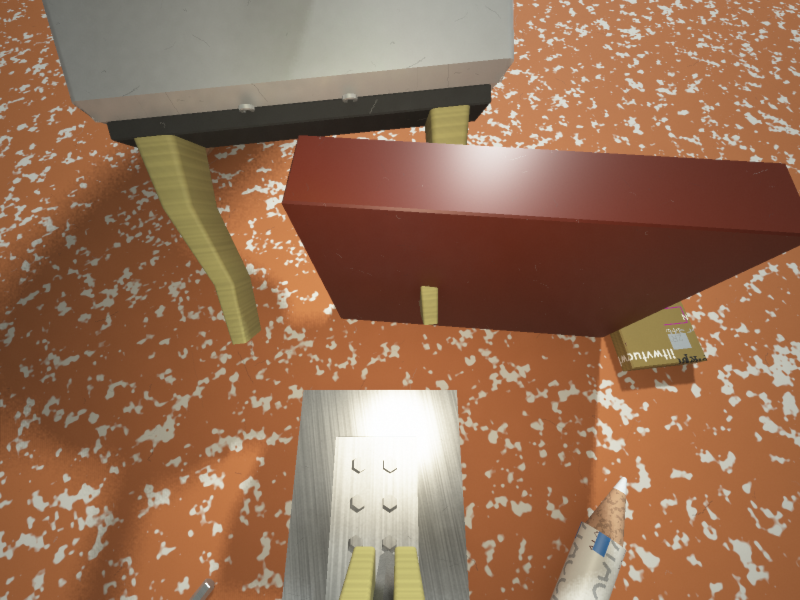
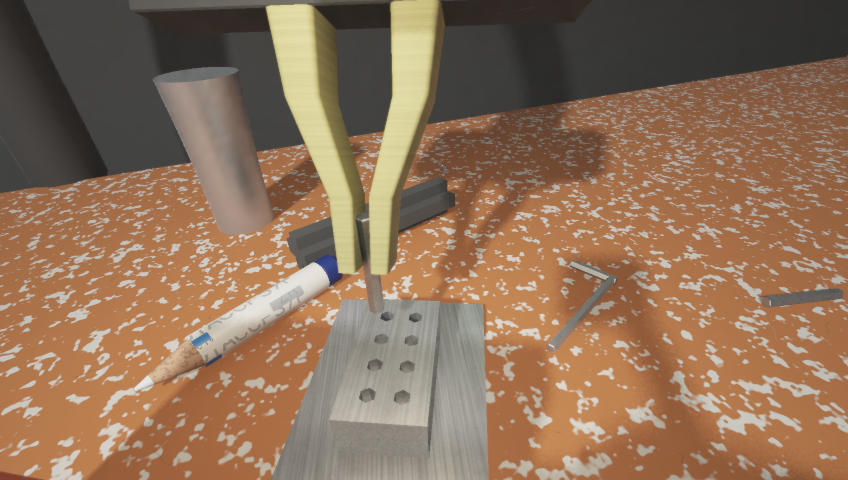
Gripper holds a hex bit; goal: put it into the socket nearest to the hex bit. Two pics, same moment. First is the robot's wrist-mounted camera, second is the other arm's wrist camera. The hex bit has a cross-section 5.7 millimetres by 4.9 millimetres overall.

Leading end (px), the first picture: (387, 560)
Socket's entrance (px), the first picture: (389, 544)
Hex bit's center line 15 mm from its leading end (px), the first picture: (385, 580)
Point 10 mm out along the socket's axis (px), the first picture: (388, 554)
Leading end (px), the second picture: (377, 309)
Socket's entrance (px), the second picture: (381, 339)
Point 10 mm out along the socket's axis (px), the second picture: (378, 320)
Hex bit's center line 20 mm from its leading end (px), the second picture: (371, 266)
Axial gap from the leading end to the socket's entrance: 16 mm
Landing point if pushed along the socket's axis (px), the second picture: (381, 339)
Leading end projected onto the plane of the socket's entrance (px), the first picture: (389, 544)

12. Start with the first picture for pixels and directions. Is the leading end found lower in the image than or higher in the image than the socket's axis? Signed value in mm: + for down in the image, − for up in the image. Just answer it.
0
